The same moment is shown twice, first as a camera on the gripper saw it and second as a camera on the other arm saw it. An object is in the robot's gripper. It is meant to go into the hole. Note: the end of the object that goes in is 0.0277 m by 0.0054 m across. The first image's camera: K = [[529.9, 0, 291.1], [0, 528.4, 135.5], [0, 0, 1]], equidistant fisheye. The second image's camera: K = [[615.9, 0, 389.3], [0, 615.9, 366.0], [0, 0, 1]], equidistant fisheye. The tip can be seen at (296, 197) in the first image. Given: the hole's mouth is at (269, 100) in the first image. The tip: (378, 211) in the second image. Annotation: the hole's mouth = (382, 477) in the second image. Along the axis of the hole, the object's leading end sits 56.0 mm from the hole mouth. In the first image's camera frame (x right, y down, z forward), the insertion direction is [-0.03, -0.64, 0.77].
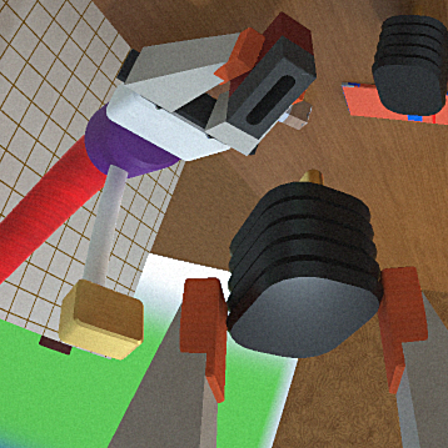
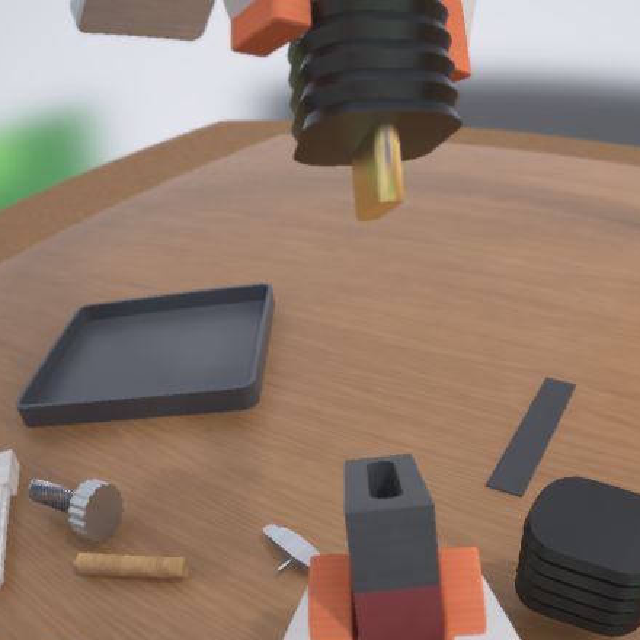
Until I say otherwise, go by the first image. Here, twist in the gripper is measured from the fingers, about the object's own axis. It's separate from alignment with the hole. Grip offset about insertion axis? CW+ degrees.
+30°
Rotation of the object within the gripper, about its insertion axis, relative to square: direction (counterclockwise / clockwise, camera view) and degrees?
clockwise, 30°
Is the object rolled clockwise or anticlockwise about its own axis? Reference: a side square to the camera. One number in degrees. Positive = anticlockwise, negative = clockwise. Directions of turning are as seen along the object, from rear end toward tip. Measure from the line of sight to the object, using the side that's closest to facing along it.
-30
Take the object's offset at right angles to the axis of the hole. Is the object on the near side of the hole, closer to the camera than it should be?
Yes
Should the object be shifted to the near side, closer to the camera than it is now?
No
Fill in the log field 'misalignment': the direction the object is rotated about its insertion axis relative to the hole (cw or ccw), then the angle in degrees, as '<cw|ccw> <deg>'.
ccw 10
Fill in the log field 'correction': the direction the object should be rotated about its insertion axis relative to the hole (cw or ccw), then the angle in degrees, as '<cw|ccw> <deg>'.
cw 10
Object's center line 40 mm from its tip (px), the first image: (301, 307)
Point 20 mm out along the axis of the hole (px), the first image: (269, 133)
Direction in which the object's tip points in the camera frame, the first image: [-0.03, -0.64, 0.77]
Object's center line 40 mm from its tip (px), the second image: (363, 42)
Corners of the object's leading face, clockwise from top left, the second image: (355, 221), (380, 201), (406, 200), (377, 220)
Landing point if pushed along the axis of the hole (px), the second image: (400, 466)
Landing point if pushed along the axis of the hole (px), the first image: (290, 93)
